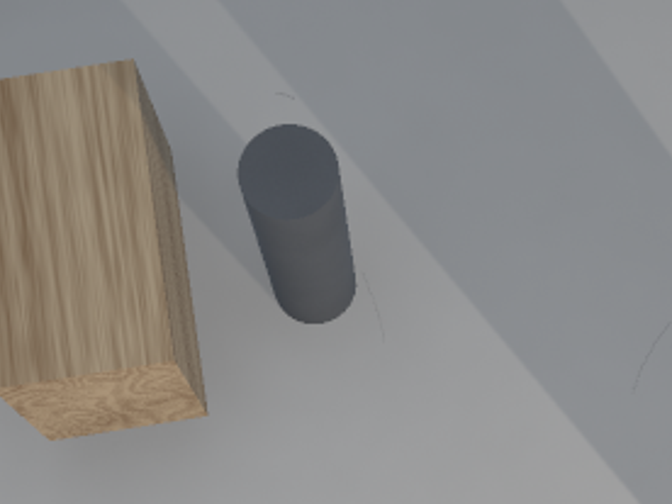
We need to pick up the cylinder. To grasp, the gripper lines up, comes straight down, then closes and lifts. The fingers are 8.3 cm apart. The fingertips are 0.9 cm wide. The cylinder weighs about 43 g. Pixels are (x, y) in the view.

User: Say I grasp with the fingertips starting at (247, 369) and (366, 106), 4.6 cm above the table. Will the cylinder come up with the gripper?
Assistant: Yes
